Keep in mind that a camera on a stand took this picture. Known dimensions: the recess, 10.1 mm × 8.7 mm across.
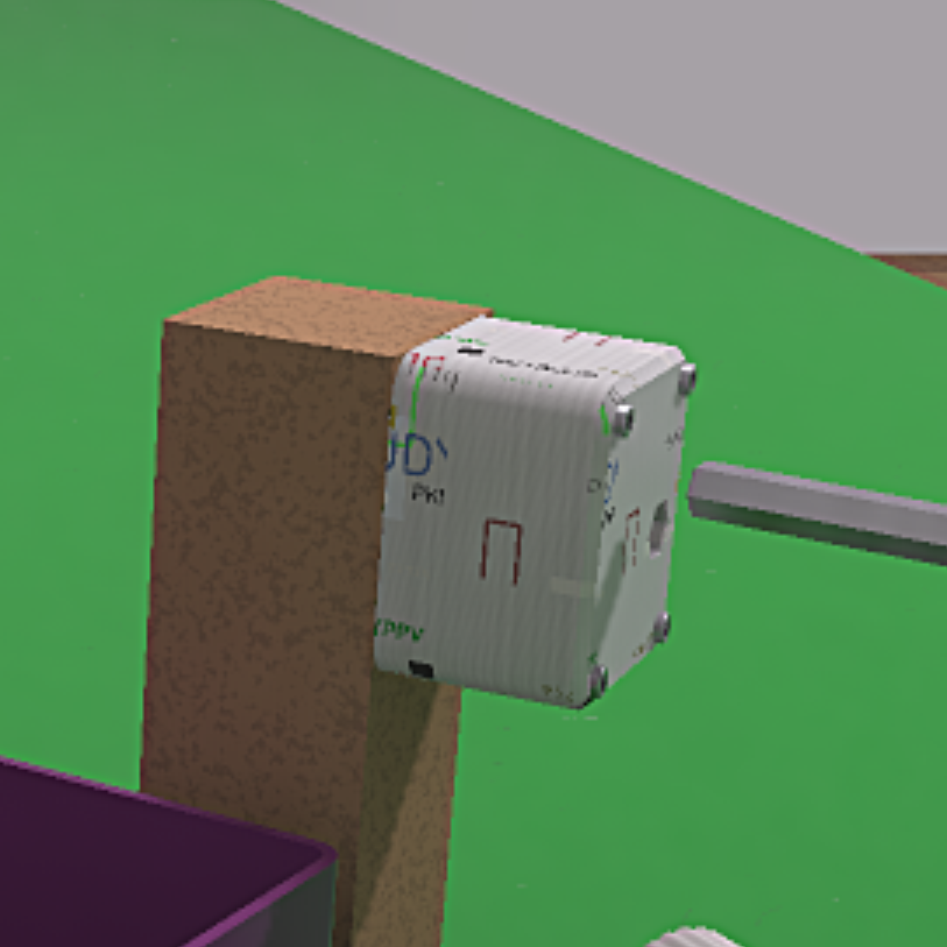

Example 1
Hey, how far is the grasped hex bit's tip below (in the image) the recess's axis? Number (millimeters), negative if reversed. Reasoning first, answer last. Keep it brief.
Tip at [696, 487], recess at [658, 529]
Gap along the axis ≈ 8.7 mm
Pushed straight in, it lands at [644, 479]
Its miss has a component of 47.6 px up in the image
Scale that way ≈ 6.09 px/mm
Offset = 47.6 / 6.09 = 7.8 mm
Final answer: -7.8
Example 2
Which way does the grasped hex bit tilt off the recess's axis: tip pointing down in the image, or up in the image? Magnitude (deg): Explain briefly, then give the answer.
Tip at [696, 487]
30 mm back along its center line: [874, 522]
If it were straight, that would be at [878, 519]
The difference has a component of 3.6 px down in the image
At about 6.36 px/mm, that's 3.6 / 6.36 = 0.6 mm
Its back end leans asin(0.6 / 30) = 1° that way, so its tip points up in the image
Final answer: 1 deg up
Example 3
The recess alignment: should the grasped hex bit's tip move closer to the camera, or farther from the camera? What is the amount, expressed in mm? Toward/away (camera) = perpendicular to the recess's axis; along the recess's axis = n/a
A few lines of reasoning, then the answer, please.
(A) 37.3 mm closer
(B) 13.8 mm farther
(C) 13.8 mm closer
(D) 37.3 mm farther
Tip at [696, 487], recess at [658, 529]
Gap along the axis ≈ 8.7 mm
Pushed straight in, it lands at [644, 479]
Its miss has a component of 22.8 px closer to the camera
Scale that way ≈ 1.65 px/mm
Offset = 22.8 / 1.65 = 13.8 mm
Final answer: B
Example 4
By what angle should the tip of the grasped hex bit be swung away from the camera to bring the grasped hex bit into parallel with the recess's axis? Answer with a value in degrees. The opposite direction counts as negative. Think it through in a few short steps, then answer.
If it were straight, the grasped hex bit would be seen about 75° from end-on
It's seen about 71° from end-on
Its back end leans 75 - 71 = 4° closer to the camera, so its tip points farther from the camera
Final answer: -4
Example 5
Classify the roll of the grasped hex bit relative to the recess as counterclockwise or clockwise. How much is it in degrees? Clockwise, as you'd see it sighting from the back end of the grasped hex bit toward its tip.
Hard to tell from this view: somewhere between 14 deg clockwise and 14 deg counterclockwise. A closer look or another angle would help.
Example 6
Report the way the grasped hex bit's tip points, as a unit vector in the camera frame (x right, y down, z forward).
[-0.88, -0.20, 0.43]
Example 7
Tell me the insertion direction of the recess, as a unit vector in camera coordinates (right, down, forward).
[-0.91, -0.18, 0.36]
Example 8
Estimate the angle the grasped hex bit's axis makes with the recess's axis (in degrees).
4
